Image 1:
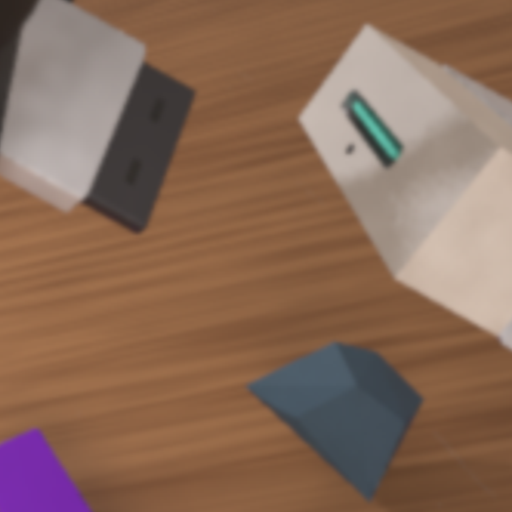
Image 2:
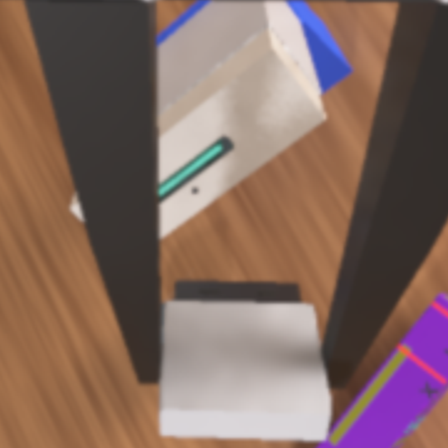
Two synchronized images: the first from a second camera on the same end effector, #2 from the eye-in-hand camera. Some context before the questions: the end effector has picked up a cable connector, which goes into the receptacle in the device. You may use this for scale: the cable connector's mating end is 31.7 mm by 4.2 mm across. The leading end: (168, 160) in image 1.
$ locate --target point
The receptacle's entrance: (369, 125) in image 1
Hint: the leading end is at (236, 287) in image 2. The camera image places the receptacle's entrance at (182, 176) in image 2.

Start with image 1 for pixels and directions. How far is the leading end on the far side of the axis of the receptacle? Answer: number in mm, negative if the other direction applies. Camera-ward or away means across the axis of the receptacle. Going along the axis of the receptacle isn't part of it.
5.8

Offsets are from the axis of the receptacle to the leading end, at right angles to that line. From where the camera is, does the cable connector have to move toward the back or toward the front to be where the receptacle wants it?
front

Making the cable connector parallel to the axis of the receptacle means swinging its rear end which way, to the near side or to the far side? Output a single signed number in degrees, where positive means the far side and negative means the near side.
0.0

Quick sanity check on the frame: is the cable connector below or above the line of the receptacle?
Below

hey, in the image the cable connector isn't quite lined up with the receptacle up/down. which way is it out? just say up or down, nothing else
down

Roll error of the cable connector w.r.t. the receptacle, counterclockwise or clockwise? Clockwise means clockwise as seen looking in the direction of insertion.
clockwise

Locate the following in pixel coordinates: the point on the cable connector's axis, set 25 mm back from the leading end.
(46, 92)

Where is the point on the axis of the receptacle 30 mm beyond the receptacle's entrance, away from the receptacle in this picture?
(216, 39)

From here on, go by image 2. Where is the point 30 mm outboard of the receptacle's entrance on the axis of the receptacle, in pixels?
(179, 233)

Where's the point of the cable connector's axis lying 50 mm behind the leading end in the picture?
(243, 421)

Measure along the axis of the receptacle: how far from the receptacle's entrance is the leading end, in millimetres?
25.0 mm

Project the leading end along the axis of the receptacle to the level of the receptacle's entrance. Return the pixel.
(234, 237)

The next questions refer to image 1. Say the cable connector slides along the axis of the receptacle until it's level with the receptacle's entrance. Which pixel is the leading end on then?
(289, 228)

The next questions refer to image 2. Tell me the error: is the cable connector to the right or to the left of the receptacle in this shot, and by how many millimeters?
To the right, 13.8 millimeters
